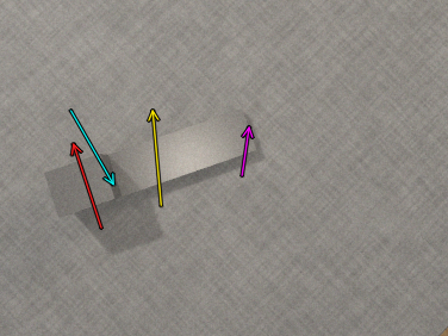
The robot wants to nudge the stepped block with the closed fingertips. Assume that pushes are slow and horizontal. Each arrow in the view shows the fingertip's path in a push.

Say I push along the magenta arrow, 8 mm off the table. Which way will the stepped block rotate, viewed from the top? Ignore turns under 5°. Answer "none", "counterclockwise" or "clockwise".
counterclockwise

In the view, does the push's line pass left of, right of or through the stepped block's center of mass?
Right of it

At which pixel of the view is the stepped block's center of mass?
[123, 172]

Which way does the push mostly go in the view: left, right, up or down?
up

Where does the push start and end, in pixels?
From [242, 175] to [249, 127]
